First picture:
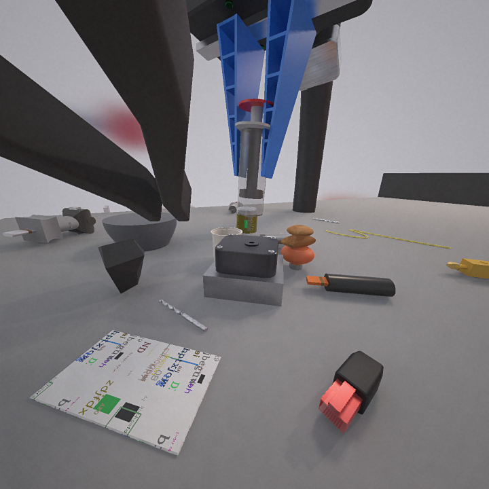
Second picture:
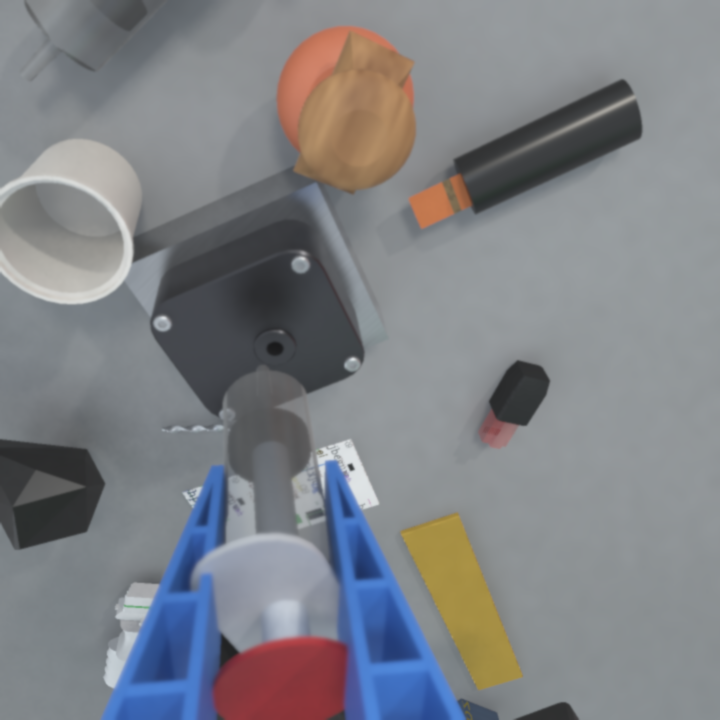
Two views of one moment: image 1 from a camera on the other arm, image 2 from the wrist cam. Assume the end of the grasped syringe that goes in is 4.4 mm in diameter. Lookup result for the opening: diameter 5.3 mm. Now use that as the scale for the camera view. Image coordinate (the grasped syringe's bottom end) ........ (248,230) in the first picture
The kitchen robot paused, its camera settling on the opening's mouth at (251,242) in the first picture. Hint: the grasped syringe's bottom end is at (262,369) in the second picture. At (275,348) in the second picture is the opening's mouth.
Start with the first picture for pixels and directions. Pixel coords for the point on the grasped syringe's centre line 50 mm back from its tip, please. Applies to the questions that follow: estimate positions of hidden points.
(252,172)

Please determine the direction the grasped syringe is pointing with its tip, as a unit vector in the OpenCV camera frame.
[-0.07, 0.93, 0.36]

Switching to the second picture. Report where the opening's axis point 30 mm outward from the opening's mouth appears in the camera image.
(277,412)

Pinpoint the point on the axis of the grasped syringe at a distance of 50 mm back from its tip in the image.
(273,497)

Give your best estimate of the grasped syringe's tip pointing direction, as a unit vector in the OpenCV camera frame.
[-0.17, -0.58, 0.80]

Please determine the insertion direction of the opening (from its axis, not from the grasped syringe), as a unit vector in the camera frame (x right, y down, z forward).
[-0.12, -0.58, 0.81]

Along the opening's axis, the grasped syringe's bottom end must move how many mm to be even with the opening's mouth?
10.6 mm

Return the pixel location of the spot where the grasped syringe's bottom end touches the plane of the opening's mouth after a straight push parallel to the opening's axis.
(262,349)

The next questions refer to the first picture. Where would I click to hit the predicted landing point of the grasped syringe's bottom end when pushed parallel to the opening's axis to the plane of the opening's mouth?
(248,241)

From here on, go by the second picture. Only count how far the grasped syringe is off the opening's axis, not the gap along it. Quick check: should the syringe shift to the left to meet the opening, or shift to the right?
It should shift to the right.

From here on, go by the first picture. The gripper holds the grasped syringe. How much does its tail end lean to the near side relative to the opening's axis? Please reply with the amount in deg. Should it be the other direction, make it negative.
+1

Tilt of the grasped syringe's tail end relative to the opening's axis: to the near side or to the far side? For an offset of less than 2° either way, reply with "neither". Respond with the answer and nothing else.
neither
